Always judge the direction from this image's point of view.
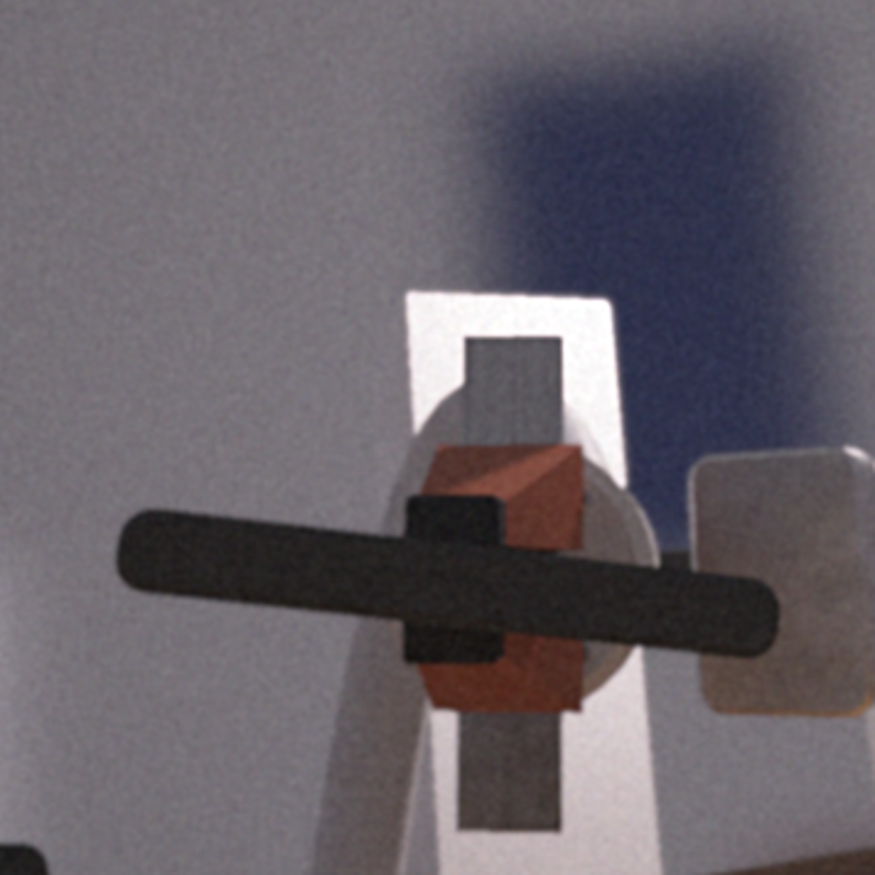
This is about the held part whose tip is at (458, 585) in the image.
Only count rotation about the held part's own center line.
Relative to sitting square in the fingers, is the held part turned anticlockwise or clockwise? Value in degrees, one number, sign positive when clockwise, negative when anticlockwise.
+7

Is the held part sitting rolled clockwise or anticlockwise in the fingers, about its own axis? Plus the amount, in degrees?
7 degrees clockwise
